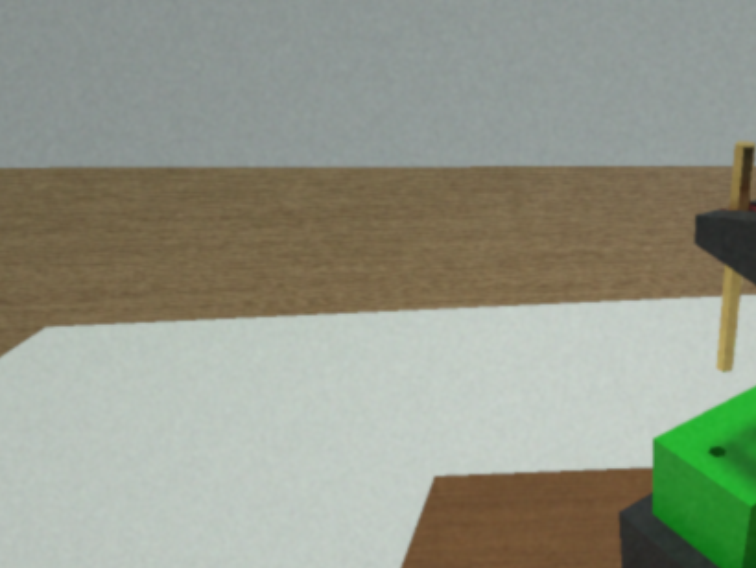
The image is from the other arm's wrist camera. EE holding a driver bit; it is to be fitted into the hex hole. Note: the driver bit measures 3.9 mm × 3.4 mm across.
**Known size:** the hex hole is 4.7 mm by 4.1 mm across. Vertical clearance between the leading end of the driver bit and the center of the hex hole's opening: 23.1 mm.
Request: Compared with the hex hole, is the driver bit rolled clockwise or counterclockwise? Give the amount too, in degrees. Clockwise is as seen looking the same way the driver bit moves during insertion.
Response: Hard to tell from this view: somewhere between 5° clockwise and 40° counterclockwise. I'd look again from closer, or from another side.
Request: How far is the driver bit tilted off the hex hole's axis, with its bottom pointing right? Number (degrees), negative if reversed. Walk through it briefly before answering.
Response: Bottom at (724, 368)
30 mm back along its center line: (738, 225)
If it were straight, that would be at (738, 225)
The difference has a component of 0.0 px right
At about 5.44 px/mm, that's 0.0 / 5.44 = 0.0 mm
Its top leans asin(0.0 / 30) = 0° that way
So: 0
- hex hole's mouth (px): (717, 451)
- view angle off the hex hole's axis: 52°
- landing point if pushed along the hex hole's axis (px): (716, 451)
